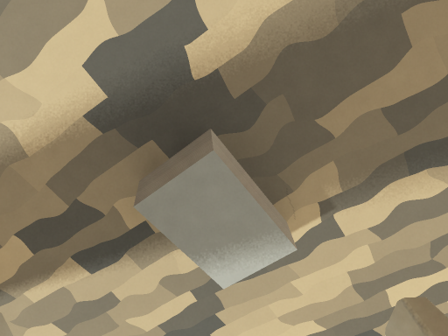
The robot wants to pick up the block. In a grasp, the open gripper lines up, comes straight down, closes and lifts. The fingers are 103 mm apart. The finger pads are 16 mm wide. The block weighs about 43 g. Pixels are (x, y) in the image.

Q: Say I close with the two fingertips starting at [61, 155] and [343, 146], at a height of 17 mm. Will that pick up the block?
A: No.
